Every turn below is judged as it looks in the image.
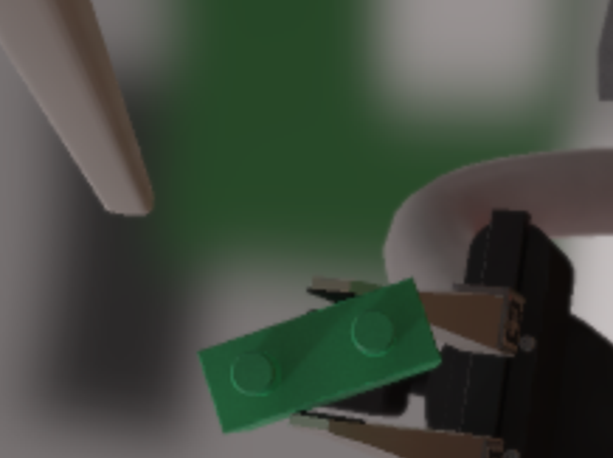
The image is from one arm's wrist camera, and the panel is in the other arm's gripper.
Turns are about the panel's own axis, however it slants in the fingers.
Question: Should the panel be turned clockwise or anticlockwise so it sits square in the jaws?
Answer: clockwise
